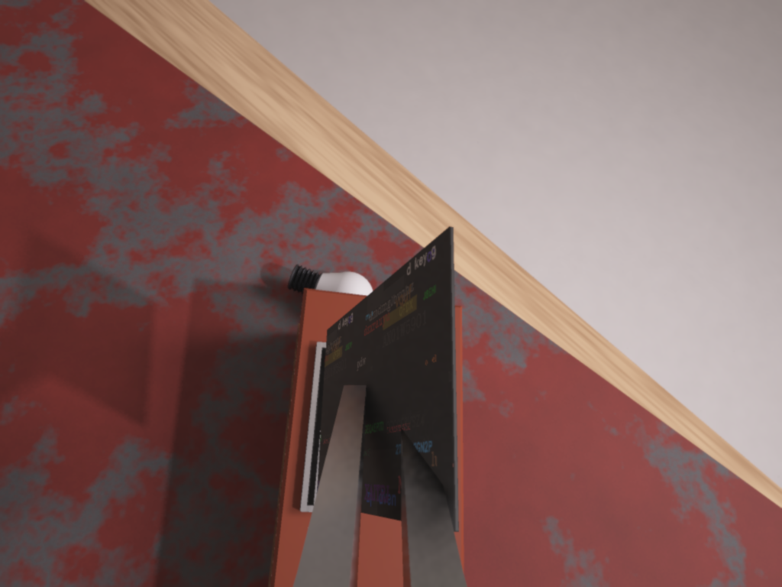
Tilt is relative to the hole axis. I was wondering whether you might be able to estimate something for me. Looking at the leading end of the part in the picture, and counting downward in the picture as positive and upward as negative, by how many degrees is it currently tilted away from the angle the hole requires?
-3°
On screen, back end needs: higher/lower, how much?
Higher, 3°
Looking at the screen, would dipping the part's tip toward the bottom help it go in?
Yes
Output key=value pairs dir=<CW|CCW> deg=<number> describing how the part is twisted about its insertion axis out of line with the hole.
dir=CCW deg=2
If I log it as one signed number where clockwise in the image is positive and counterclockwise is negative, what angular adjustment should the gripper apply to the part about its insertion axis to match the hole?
2°
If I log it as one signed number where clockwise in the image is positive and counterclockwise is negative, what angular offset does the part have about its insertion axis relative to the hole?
-2°
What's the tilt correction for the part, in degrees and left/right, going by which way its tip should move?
11° right
